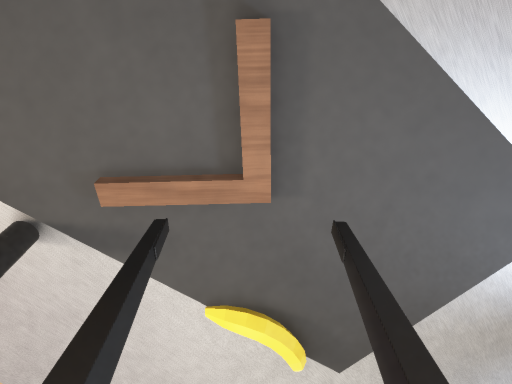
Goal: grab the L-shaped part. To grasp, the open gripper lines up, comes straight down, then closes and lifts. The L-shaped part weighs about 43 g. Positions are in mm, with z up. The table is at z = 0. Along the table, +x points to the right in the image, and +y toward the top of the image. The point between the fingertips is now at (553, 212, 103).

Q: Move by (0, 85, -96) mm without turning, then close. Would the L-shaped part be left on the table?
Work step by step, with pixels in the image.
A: Open fingertips: (185, 39) and (315, 42)
Their height above the table: 7 mm
Way in: clear.
The fingers overlap it by 5 mm from their tips.
Width at the pads: 22 mm
Once gripped, the pads press on it head-on.
Weight: about 43 g
Center of mass: (213, 156), 92 mm horizontally from the middle of where it's gripped
The pads can hold that.
Answer: No

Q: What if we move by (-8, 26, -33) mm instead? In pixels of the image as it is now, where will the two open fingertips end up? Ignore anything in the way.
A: (161, 155) and (311, 157)

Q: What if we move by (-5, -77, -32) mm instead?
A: (186, 283) and (304, 284)
